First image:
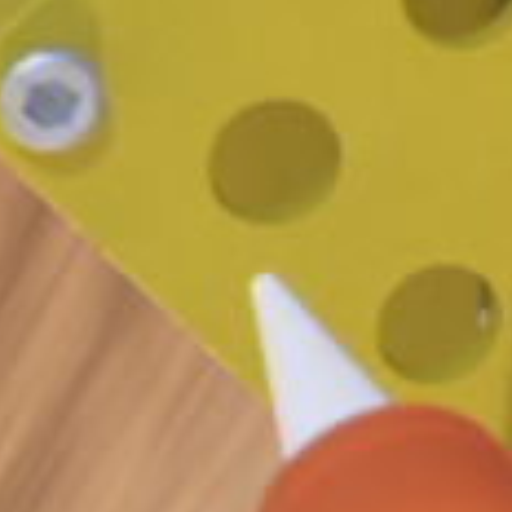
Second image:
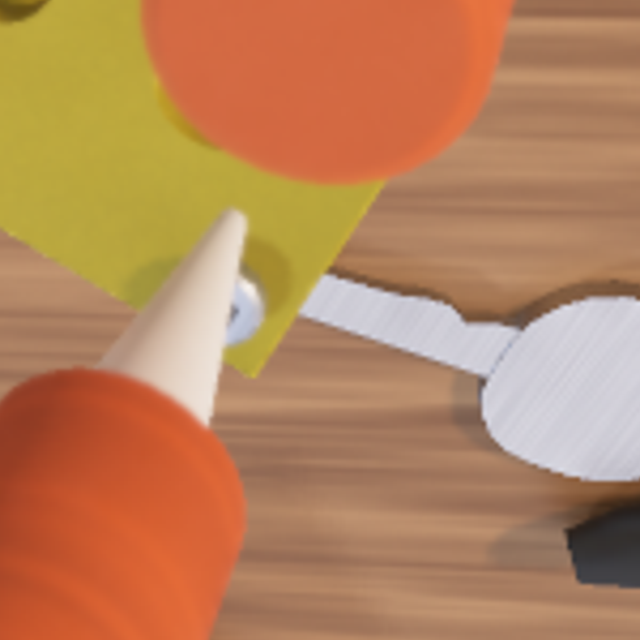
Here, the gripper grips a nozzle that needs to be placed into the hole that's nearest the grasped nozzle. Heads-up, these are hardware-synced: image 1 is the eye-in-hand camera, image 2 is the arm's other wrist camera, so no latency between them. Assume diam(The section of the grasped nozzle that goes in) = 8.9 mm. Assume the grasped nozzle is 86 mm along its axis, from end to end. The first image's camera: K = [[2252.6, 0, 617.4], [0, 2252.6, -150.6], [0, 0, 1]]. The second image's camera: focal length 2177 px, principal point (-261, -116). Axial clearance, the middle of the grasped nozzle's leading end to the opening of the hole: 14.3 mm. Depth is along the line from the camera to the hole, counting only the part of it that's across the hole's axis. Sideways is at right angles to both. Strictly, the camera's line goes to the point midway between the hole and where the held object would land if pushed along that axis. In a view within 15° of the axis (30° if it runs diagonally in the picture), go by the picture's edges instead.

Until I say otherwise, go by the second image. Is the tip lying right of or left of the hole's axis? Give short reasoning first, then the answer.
Tip at (232, 221), hole at (219, 91)
Gap along the axis ≈ 14.3 mm
Pushed straight in, it lands at (276, 120)
Its miss has a component of 64.1 px right
Scale that way ≈ 14.44 px/mm
Offset = 64.1 / 14.44 = 4.4 mm
Final answer: Right
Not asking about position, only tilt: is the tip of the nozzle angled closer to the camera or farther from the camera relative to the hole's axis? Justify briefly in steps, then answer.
If it were straight, the nozzle would be seen about 33° from end-on
It's seen about 30° from end-on
Its rear end leans 33 - 30 = 3° closer to the camera, so its tip points farther from the camera
Final answer: Farther
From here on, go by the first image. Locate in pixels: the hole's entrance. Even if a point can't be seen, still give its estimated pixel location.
(275, 162)
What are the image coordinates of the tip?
(264, 287)
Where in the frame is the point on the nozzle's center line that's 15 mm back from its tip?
(317, 391)
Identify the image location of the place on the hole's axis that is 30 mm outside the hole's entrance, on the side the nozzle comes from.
(362, 337)
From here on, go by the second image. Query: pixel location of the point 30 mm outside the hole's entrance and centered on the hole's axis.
(107, 316)
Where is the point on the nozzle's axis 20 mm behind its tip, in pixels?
(158, 380)
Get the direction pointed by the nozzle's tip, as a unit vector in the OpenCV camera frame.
[0.41, -0.33, 0.85]
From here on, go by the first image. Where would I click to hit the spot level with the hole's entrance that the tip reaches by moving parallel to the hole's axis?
(231, 207)
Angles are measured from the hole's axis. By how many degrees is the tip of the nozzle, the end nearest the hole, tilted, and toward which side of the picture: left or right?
2° to the left
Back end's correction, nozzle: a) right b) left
b
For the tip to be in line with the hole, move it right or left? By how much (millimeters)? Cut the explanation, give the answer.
4.1 mm right
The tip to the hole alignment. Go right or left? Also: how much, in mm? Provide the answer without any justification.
4.1 mm right
